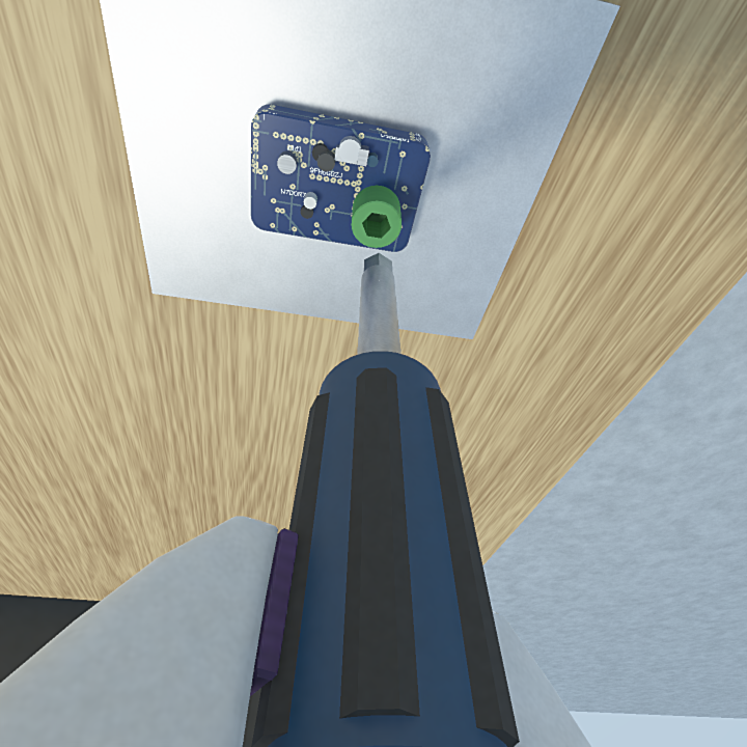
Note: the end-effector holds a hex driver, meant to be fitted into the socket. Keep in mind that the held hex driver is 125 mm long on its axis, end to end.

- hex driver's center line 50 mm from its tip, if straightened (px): (379, 386)
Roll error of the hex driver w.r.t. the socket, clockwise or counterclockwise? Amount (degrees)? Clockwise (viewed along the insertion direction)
clockwise, 23 degrees
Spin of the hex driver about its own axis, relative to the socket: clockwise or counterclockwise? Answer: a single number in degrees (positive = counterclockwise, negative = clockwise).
-23
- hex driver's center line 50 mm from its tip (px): (379, 357)
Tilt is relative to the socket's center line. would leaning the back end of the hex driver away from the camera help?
yes
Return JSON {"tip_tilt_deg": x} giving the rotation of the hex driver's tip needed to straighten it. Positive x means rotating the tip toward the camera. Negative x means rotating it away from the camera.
{"tip_tilt_deg": 10}
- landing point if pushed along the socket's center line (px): (377, 225)
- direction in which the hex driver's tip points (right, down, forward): [0.00, -0.58, 0.82]
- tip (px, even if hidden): (377, 267)
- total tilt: 10 degrees
